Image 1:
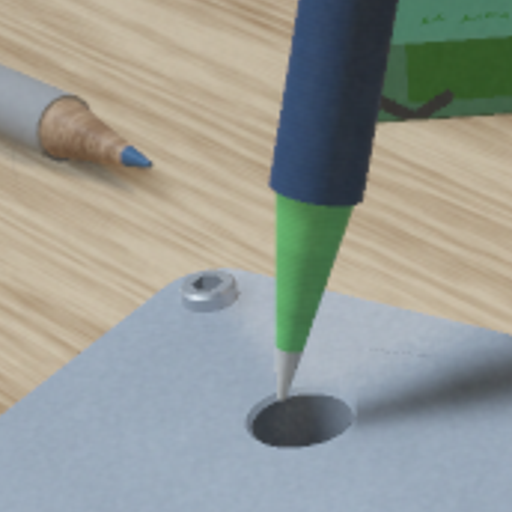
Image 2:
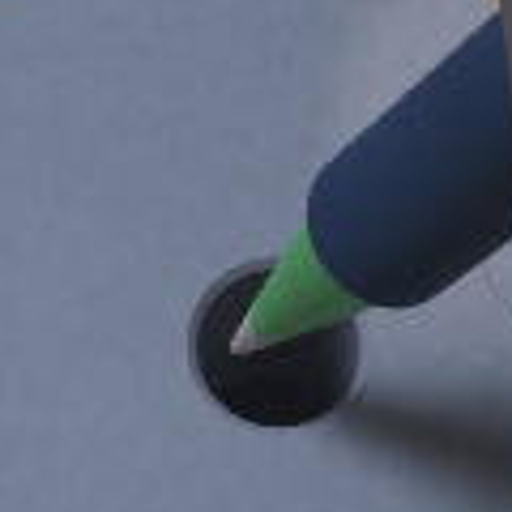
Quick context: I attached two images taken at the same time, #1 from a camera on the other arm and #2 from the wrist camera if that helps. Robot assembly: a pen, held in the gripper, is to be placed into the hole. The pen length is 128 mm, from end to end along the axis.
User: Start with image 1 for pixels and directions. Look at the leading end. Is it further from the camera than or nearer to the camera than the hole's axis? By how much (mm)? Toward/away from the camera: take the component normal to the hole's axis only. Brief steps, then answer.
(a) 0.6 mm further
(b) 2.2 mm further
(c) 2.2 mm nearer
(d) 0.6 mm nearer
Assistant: Image 1: leading end at (281, 399), hole at (301, 416)
Image 2: leading end at (237, 347), hole at (279, 344)
Let g be the gap along the axis, d the offset away from image 1's camera, and s the offset to the right in image 1
s ≈ -1.5 mm
In image 1 it looks 1.8 mm out along the axis: 0.85 g + 0.53 d = 1.8
In image 2 it looks -0.4 mm out along the axis: 0.3 g + 0.89 d - 0.33 s = -0.4
Solving: g = 3.5 mm, d = -2.2 mm
Answer: c
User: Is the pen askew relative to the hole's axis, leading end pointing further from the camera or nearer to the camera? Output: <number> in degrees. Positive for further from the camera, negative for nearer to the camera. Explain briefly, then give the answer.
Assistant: If it were straight, the pen would be seen about 58° from end-on
It's seen about 70° from end-on
Its rear end leans 70 - 58 = 12° further from the camera, so its leading end points nearer to the camera
Answer: -12
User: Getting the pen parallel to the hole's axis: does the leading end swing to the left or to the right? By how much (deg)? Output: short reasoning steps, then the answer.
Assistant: Leading end at (281, 399)
30 mm back along its center line: (337, 62)
If it were straight, that would be at (230, 87)
The difference has a component of 111.2 px to the right
At about 12.21 px/mm, that's 111.2 / 12.21 = 9.1 mm
Its rear end leans asin(9.1 / 30) = 18° that way, so its leading end points to the left
Answer: right, 18 deg
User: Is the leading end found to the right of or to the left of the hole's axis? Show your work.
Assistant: Leading end at (281, 399), hole at (301, 416)
Gap along the axis ≈ 3.5 mm
Pushed straight in, it lands at (286, 432)
Its miss has a component of 17.2 px to the left
Scale that way ≈ 11.41 px/mm
Offset = 17.2 / 11.41 = 1.5 mm
Answer: left
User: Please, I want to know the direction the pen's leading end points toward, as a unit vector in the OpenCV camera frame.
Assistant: [-0.15, 0.91, 0.38]
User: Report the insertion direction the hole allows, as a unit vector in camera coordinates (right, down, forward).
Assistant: [0.15, 0.82, 0.56]
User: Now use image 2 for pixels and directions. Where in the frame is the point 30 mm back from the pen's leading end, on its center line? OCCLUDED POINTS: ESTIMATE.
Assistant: (489, 141)
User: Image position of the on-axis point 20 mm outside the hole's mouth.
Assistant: (293, 218)
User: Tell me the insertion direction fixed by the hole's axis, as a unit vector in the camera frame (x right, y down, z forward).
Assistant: [-0.04, 0.44, 0.90]
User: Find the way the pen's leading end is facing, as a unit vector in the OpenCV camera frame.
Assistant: [-0.39, 0.43, 0.81]
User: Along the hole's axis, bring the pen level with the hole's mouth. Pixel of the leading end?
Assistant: (235, 366)
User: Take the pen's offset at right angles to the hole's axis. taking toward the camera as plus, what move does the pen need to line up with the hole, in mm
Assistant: -1.5 mm
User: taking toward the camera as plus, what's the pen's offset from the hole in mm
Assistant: +1.5 mm
